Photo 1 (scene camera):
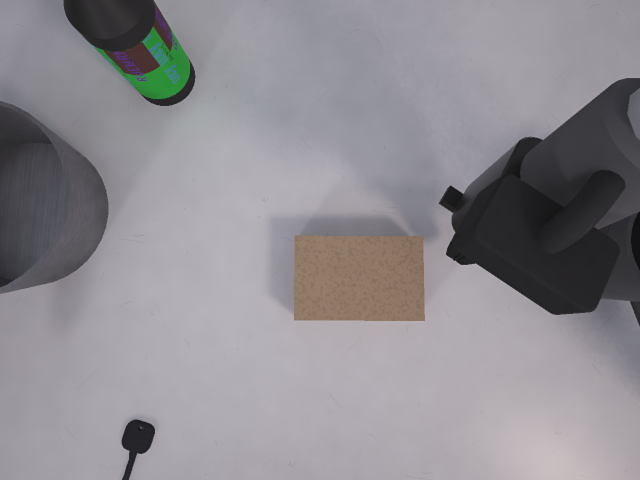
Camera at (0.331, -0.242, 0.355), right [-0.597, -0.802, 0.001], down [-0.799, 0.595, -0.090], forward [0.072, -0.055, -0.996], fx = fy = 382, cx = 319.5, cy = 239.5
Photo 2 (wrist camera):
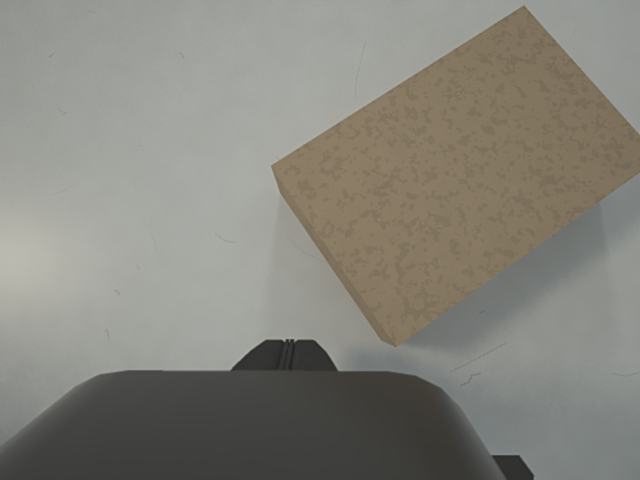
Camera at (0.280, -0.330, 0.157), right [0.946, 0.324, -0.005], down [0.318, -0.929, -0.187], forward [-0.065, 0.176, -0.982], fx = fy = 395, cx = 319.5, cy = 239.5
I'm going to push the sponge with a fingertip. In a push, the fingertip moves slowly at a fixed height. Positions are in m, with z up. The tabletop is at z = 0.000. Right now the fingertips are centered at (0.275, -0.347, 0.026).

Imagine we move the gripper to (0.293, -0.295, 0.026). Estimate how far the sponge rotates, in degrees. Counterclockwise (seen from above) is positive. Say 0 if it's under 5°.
0

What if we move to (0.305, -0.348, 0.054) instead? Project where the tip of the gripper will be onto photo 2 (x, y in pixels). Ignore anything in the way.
(397, 421)

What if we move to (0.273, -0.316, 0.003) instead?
(317, 275)

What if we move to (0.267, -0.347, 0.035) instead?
(262, 356)
